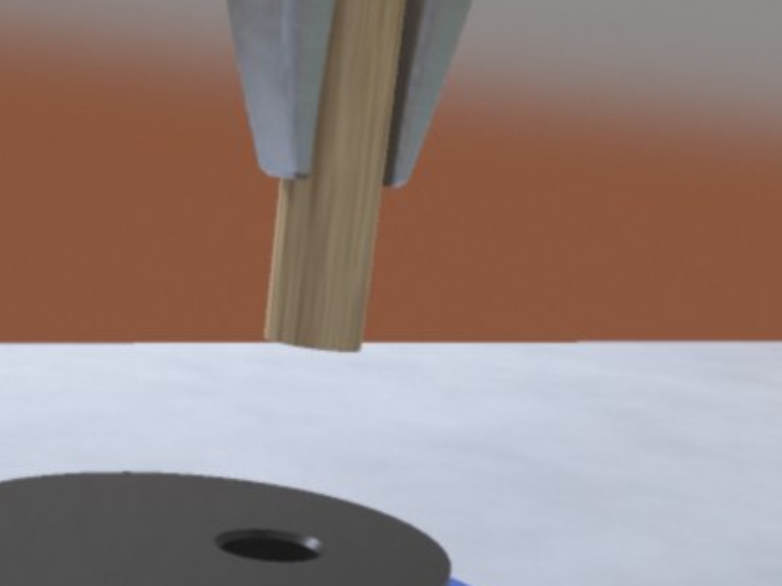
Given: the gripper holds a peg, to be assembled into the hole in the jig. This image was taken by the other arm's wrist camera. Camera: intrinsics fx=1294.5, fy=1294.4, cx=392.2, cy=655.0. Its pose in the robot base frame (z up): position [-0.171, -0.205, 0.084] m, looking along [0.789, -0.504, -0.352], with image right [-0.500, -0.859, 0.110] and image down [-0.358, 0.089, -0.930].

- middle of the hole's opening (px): (270, 544)
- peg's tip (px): (312, 343)
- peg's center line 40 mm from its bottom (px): (344, 72)
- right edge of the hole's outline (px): (319, 549)
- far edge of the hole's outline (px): (272, 531)
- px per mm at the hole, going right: 6.1
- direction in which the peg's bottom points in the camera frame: [-0.14, 0.93, 0.33]
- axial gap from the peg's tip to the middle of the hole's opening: 0.033 m
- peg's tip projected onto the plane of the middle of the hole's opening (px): (295, 542)
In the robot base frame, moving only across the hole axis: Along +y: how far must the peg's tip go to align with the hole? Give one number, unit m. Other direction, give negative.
0.005
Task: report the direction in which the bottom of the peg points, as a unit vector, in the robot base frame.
[-0.01, 0.04, -1.00]
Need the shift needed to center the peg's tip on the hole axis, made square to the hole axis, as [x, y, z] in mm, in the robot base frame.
[-0.9, 5.0, 0.0]
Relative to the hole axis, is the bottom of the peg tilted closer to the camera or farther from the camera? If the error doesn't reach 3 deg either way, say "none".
none
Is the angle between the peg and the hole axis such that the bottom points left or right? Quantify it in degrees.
left, 2 deg
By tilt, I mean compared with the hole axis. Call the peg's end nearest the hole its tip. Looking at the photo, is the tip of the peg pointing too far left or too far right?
It's pointing too far left.
